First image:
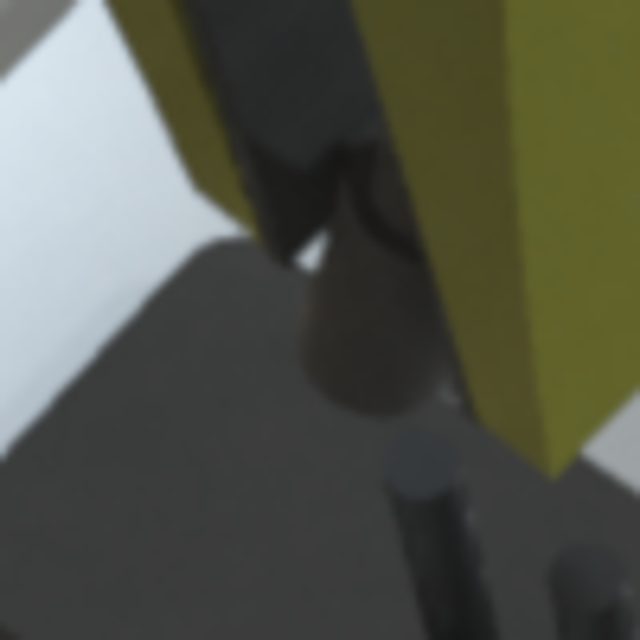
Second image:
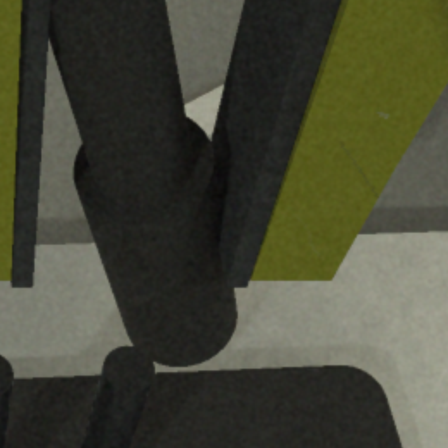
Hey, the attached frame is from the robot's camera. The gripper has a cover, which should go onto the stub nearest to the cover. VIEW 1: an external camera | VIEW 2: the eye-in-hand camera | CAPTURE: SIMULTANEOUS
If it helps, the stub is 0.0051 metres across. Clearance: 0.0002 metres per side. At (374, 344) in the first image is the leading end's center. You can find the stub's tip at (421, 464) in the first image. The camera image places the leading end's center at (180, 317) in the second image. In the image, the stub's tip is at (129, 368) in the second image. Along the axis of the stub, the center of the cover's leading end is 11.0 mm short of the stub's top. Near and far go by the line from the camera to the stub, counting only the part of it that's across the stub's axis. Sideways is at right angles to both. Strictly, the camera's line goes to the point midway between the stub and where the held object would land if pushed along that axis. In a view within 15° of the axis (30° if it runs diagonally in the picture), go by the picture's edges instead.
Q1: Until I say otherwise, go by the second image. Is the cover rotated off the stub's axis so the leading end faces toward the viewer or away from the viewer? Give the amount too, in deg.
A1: Away, 10°
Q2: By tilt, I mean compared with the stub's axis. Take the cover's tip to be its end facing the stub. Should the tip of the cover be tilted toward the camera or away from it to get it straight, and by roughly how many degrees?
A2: Toward the camera, 10°
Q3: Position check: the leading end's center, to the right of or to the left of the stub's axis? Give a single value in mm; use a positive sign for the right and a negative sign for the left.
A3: 3.0
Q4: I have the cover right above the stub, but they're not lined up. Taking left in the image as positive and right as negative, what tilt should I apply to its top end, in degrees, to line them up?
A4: -15°
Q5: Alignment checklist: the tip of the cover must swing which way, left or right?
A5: left
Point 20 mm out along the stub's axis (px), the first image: (382, 303)
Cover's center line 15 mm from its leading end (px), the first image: (408, 251)
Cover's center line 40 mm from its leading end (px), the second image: (106, 20)
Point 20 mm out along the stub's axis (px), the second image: (164, 253)
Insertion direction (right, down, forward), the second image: [-0.04, 0.58, 0.82]
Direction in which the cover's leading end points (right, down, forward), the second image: [0.26, 0.50, 0.83]
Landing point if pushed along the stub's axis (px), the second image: (159, 375)
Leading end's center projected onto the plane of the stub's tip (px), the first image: (396, 431)
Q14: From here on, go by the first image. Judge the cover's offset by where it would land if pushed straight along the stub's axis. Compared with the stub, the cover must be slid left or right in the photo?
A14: Right
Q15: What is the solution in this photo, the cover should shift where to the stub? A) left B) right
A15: B
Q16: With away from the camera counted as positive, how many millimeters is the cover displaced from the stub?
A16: 2.8 mm
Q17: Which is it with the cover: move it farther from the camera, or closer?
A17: Move it closer to the camera, 2.8 mm.
